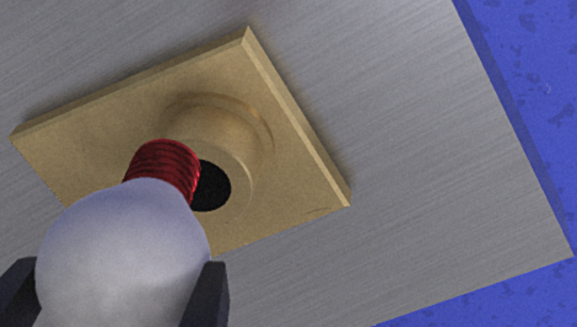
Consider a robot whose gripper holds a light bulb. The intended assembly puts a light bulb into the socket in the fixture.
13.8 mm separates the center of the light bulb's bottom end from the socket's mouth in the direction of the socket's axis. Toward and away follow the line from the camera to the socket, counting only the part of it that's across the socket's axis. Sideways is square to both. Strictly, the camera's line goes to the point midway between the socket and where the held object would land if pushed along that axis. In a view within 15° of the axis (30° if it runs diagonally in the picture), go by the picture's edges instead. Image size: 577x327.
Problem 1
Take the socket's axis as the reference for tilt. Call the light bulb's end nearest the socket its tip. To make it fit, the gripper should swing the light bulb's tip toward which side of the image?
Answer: Right
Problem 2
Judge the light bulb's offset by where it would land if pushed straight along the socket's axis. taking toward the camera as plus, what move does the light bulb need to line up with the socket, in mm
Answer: -13.0 mm
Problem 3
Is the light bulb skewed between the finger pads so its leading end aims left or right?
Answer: Left
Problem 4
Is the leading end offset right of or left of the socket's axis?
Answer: Left
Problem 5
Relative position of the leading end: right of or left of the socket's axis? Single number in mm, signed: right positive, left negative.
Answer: -6.6
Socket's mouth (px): [198, 185]
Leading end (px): [167, 164]
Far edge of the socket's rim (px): [187, 209]
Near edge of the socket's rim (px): [209, 161]
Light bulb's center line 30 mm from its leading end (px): [119, 283]
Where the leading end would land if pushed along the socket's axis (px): [187, 123]
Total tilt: 2°
